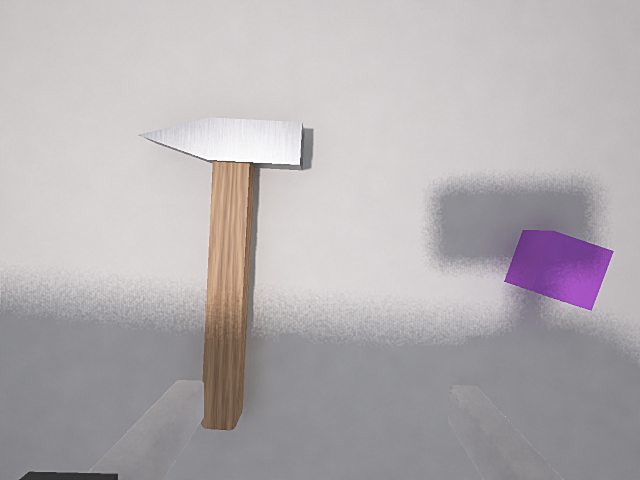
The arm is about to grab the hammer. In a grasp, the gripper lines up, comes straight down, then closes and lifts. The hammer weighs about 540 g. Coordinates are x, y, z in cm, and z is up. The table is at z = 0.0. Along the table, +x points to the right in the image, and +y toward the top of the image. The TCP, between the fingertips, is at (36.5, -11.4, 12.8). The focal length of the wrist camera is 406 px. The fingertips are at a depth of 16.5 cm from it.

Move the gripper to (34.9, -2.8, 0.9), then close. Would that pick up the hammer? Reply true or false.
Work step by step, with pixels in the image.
Open fingertips: (231, 203) and (374, 205)
Their height above the table: 0.9 cm
Way in: a finger hits the hammer at (227, 193).
Answer: false
